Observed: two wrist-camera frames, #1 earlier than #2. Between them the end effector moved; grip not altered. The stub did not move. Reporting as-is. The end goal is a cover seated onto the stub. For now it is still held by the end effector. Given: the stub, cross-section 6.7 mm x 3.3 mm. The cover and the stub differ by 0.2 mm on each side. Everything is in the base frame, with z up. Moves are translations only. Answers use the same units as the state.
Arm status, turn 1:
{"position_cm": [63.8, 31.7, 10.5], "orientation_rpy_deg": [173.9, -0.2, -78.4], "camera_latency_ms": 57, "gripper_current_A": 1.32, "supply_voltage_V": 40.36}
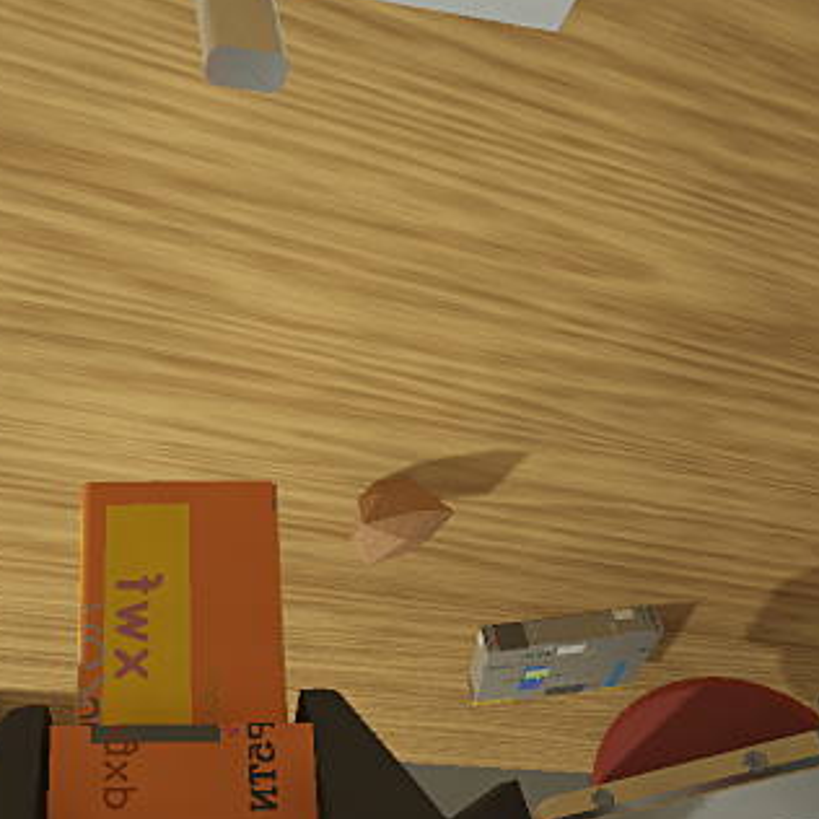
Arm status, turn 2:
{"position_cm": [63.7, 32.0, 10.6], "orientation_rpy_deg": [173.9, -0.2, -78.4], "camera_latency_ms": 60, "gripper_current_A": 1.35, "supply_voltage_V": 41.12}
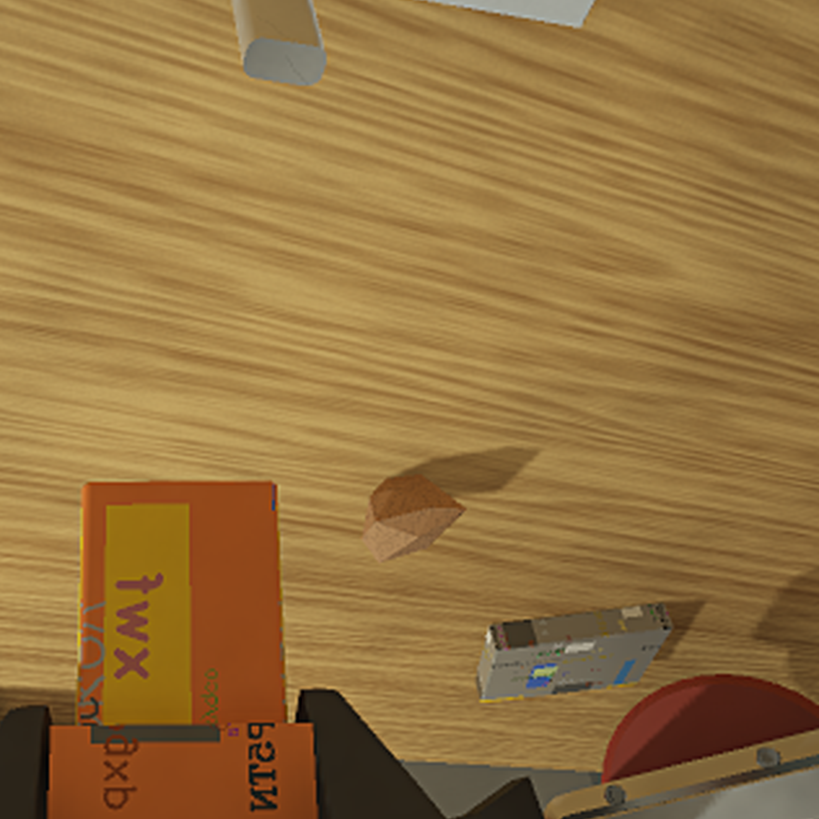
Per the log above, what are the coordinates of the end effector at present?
[63.7, 32.0, 10.6]

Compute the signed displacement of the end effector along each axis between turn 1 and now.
[-0.1, 0.3, 0.1]

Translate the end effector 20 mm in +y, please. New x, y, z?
[63.7, 34.0, 10.6]
